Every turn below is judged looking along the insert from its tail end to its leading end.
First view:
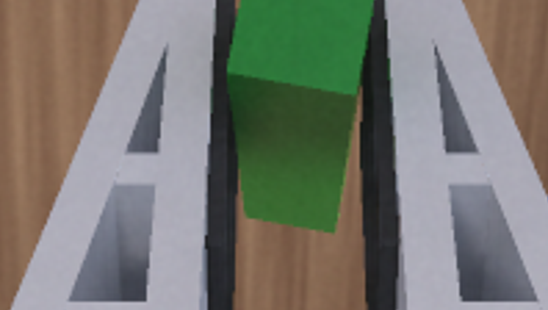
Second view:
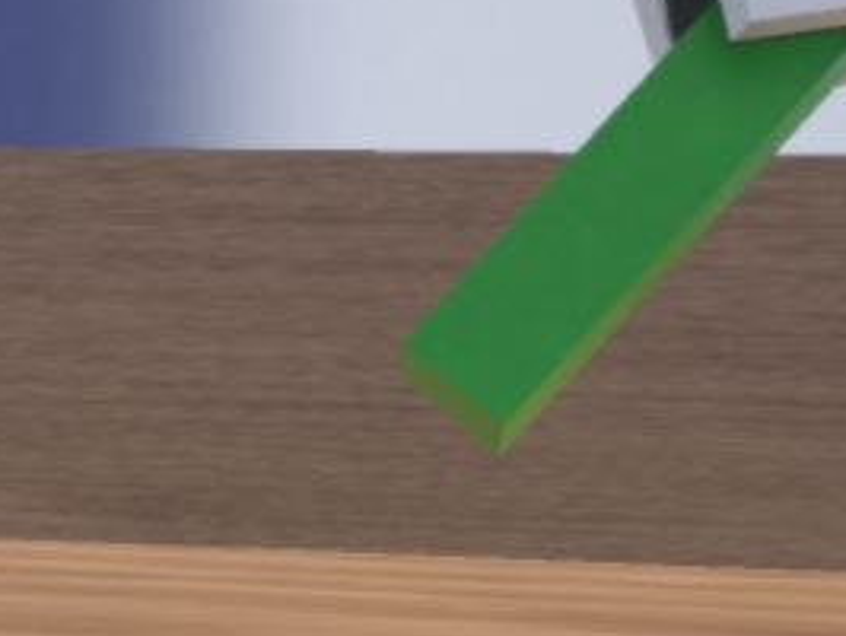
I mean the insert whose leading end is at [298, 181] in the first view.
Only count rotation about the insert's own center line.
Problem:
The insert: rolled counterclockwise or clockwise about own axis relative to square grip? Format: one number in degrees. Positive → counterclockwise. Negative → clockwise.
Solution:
-10
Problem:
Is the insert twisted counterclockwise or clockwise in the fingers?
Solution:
clockwise
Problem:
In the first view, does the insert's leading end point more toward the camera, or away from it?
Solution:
away
